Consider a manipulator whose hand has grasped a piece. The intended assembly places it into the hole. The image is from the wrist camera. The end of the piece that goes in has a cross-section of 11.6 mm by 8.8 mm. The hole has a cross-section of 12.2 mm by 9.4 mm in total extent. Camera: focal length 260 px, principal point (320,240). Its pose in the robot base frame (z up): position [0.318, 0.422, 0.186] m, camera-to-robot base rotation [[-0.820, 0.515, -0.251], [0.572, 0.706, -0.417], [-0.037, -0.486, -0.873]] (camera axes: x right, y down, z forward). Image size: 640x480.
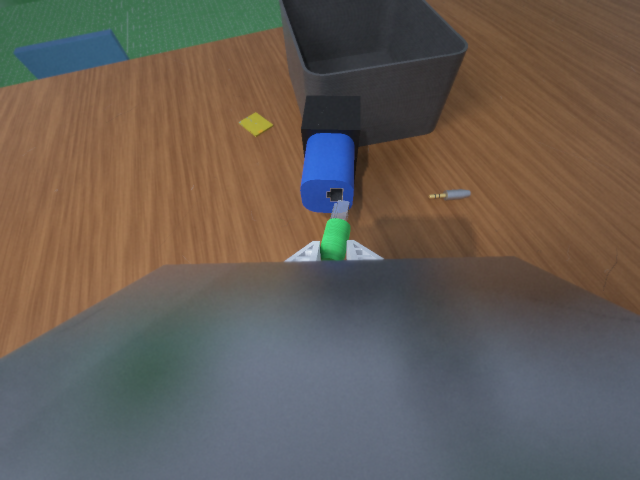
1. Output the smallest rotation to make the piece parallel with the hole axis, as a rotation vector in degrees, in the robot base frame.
[-2, 1, 9]

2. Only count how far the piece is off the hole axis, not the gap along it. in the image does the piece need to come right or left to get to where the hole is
left

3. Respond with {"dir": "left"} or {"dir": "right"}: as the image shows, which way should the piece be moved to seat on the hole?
{"dir": "left"}

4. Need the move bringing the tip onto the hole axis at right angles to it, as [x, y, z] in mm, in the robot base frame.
[3.6, -3.0, -0.9]

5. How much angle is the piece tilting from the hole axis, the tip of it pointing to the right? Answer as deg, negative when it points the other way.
+9

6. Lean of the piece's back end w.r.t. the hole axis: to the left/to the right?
Left
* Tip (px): (343,206)
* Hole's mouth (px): (336,195)
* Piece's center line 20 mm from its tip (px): (336,234)
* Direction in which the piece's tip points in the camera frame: [0.23, -0.84, 0.49]
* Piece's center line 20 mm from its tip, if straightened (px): (342,235)
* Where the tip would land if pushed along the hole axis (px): (344,194)
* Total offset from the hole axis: 5 mm
